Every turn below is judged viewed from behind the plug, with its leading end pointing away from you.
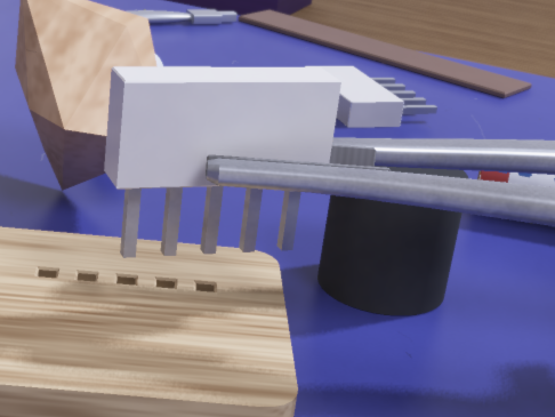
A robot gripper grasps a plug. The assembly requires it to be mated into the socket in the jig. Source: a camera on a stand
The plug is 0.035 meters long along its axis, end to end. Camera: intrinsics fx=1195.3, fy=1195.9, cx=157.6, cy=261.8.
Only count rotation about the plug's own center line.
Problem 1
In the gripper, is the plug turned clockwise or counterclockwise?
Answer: Counterclockwise

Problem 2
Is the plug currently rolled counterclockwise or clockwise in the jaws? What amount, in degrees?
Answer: Counterclockwise, 18°
